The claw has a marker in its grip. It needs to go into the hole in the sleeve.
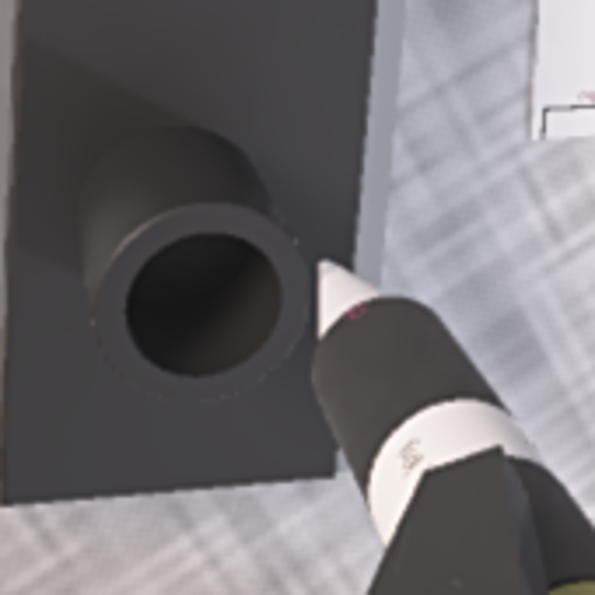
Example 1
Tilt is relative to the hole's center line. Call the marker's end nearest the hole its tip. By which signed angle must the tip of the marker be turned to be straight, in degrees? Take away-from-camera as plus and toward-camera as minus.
-4°
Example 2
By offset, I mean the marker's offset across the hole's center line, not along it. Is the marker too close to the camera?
Yes.
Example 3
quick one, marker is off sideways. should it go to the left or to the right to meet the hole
to the left
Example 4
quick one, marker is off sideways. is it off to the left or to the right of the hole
to the right
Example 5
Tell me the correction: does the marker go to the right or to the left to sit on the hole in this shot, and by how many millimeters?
To the left, 17.2 millimeters
